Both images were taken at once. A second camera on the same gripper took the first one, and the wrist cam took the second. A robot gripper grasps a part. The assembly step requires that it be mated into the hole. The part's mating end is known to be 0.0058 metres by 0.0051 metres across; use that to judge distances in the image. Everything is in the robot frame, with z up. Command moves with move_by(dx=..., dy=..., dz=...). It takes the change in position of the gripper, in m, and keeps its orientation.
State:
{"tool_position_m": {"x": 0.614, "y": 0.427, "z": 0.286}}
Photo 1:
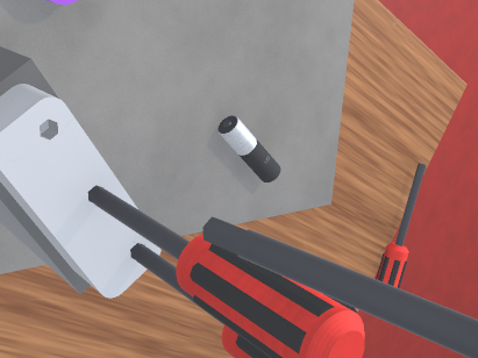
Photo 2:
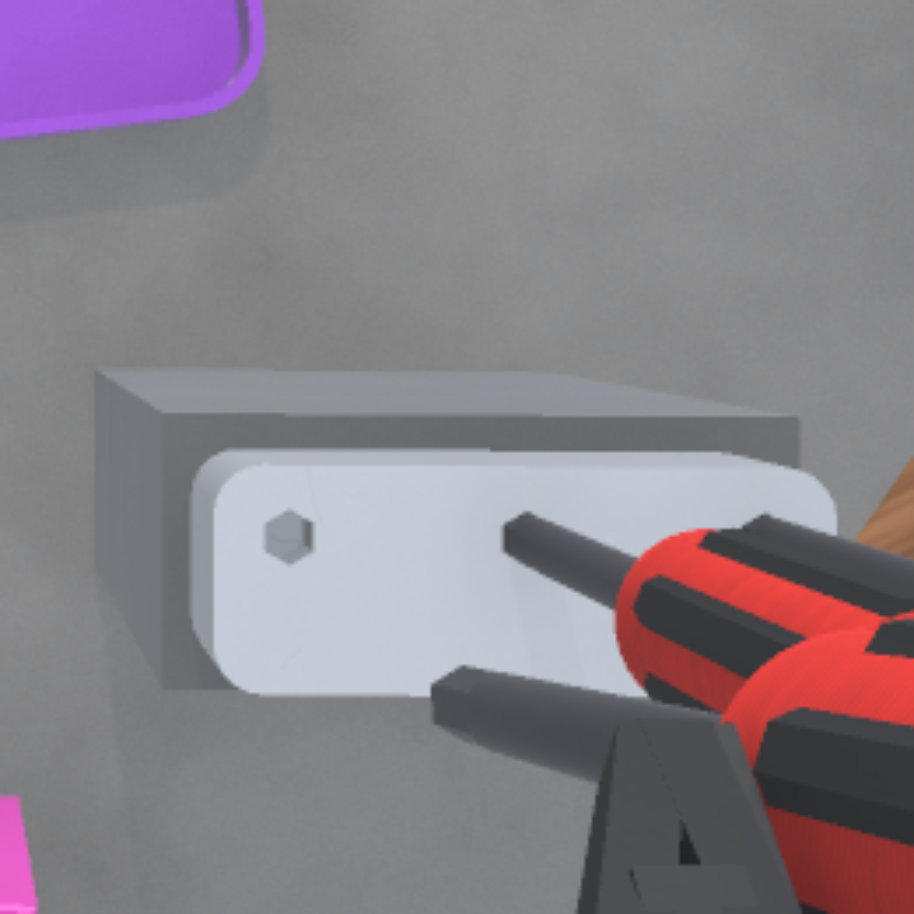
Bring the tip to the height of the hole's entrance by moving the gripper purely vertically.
move_by(dx=0.000, dy=0.000, dz=-0.085)

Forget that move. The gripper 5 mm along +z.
move_by(dx=0.000, dy=0.000, dz=0.005)
